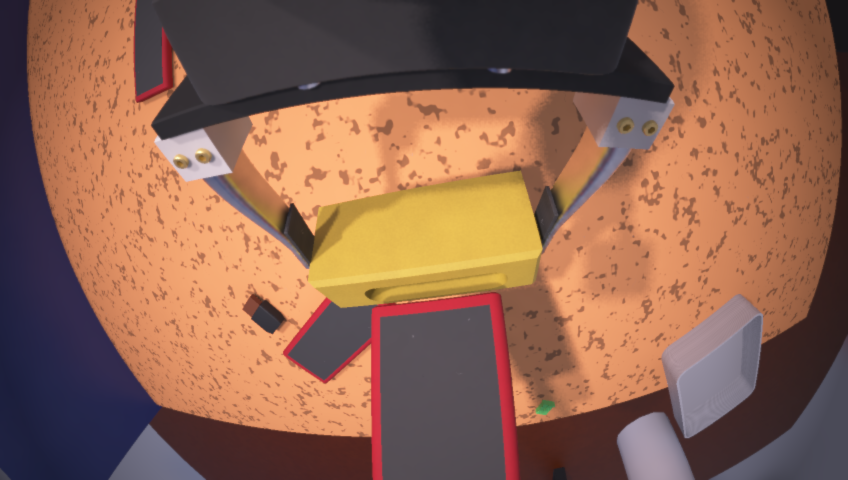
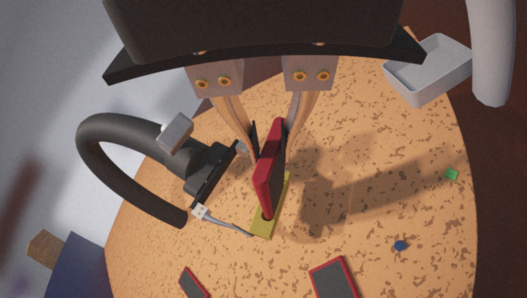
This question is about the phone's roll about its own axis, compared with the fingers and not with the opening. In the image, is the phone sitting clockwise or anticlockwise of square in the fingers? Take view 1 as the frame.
clockwise
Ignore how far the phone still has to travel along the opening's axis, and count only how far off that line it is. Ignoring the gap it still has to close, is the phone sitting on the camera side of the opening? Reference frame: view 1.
No
